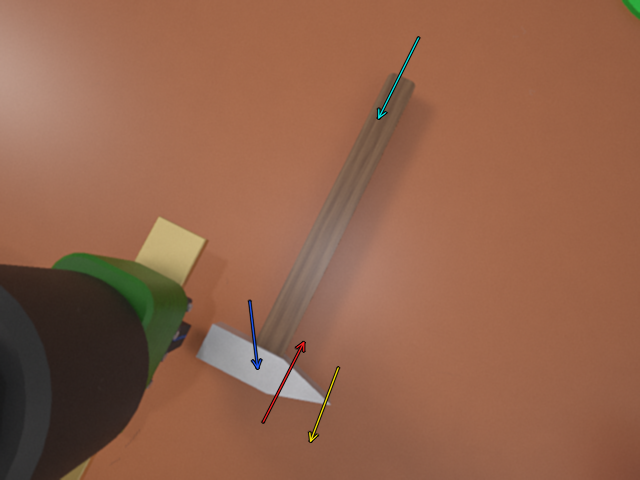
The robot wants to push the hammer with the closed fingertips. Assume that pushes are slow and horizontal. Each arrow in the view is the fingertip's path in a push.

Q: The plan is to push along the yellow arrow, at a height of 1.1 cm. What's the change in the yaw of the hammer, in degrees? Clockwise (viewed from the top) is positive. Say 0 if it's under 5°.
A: 24
